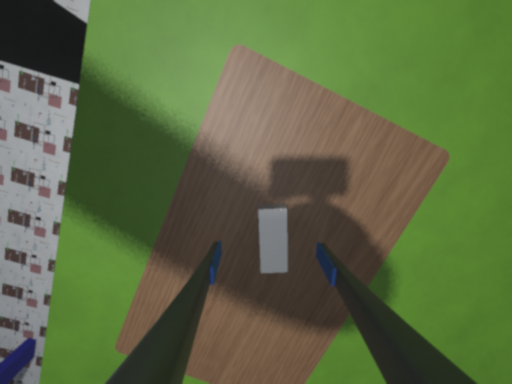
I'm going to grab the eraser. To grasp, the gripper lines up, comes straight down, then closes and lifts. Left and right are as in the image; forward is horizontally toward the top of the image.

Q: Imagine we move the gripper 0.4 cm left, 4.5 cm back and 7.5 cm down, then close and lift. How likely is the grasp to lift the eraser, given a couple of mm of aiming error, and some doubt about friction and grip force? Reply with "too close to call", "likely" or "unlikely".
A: too close to call
